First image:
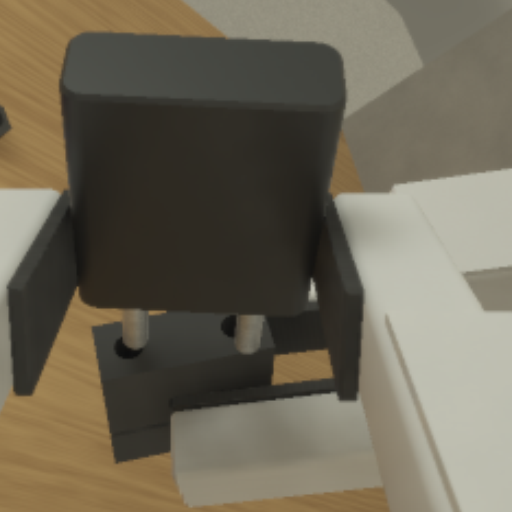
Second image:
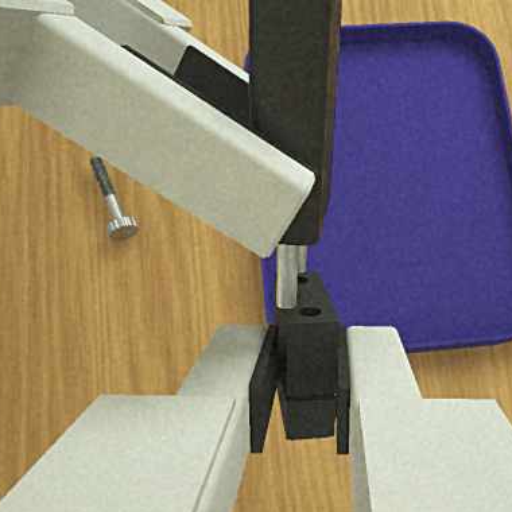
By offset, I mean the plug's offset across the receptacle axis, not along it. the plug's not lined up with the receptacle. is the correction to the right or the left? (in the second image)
to the right
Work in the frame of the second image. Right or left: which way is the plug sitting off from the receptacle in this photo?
left
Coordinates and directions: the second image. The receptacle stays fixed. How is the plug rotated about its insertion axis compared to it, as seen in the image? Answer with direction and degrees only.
clockwise 14 degrees
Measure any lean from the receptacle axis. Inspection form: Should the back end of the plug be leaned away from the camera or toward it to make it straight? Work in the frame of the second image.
The back end should be leaned 3° away from the camera.
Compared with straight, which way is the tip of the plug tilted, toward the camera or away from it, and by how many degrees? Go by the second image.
Away from the camera, 3°
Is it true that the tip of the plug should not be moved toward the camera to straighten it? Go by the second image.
No
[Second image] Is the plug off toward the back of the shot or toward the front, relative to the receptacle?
Toward the front
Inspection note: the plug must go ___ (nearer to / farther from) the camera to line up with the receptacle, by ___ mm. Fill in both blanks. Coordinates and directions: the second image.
Farther from, 1.4 mm
